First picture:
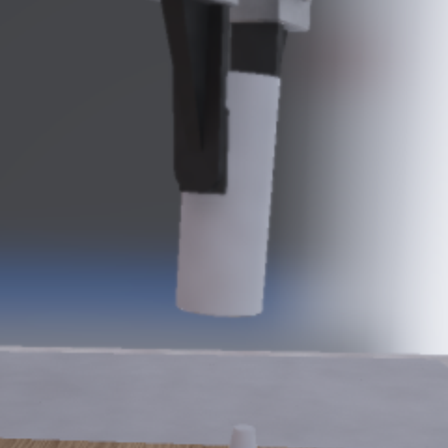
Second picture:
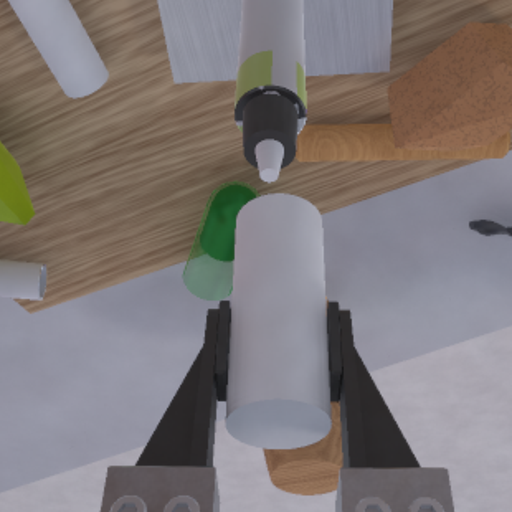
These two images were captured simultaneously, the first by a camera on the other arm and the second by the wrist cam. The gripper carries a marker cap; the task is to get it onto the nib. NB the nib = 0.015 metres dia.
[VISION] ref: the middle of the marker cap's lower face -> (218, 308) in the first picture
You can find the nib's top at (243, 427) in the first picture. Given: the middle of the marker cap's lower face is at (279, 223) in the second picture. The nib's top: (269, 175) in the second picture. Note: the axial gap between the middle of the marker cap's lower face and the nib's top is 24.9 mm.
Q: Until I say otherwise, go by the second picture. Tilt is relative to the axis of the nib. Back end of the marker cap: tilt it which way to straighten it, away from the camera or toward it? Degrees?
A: Toward the camera, 2°
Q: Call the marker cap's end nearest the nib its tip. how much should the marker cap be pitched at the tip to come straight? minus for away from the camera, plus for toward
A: -2°
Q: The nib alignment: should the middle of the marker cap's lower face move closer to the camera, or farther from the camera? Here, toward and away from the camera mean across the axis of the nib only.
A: farther
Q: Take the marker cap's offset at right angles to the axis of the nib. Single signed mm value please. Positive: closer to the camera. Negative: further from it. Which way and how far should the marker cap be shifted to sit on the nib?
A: -8.4
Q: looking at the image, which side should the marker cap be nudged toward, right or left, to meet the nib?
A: left
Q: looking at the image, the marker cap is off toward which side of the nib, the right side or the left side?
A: the right side
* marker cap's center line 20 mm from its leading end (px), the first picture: (225, 215)
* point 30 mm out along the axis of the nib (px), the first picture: (249, 290)
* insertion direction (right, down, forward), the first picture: [-0.05, 0.97, 0.25]
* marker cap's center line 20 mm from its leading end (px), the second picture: (278, 296)
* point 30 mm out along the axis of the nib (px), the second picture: (267, 266)
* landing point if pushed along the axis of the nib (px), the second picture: (279, 149)
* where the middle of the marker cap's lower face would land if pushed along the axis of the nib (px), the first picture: (215, 419)
